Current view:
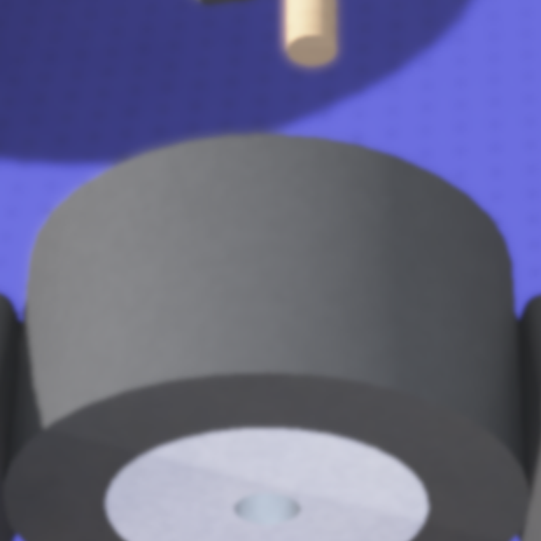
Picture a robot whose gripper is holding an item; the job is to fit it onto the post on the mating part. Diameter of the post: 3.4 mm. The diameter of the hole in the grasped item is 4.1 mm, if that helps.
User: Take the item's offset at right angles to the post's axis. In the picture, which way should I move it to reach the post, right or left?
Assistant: right
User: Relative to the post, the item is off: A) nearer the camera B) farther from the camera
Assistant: B
